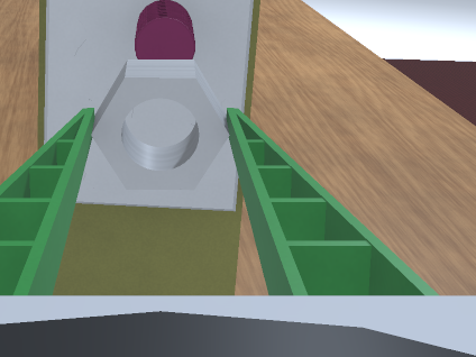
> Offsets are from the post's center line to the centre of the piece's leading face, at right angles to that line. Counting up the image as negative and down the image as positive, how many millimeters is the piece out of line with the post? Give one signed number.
+8.8 mm

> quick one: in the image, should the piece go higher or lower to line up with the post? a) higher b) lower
a

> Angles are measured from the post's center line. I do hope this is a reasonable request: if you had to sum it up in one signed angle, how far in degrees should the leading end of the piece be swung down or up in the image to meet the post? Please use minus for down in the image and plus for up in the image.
-3°

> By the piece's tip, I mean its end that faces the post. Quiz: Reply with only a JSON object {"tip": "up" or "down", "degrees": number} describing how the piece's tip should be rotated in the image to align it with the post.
{"tip": "down", "degrees": 3}

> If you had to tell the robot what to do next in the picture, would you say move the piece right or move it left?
I'd say move it right.

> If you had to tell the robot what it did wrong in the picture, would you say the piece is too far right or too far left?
I'd say it's too far left.

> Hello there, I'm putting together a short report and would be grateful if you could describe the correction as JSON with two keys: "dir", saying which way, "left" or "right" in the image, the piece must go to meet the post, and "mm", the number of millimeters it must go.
{"dir": "right", "mm": 1.0}
